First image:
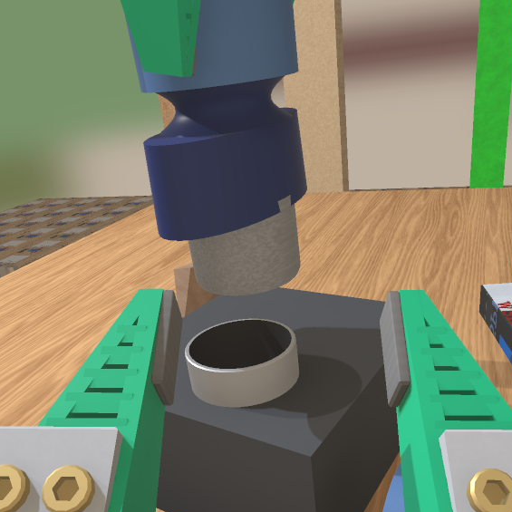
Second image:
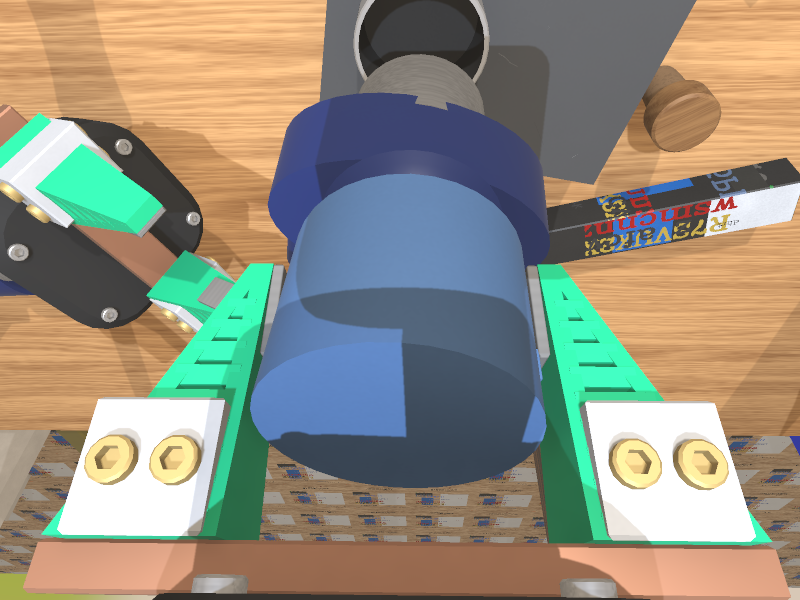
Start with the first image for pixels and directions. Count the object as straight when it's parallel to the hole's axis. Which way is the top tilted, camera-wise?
Toward the camera.
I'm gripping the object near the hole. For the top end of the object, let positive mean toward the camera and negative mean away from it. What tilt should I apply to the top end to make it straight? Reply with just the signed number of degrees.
-2
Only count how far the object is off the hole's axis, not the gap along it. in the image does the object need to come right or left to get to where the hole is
left
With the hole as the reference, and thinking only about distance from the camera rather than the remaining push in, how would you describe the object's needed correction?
Further from the camera
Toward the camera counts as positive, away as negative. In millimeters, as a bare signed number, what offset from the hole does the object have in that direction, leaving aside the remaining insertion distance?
3.4
